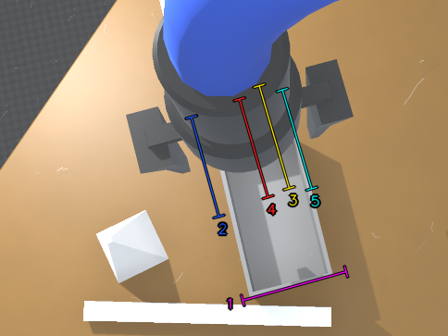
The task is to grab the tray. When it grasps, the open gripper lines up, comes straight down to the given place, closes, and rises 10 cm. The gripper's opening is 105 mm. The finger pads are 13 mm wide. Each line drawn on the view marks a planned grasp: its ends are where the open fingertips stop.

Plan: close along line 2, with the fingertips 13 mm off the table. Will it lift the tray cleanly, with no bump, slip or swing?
No
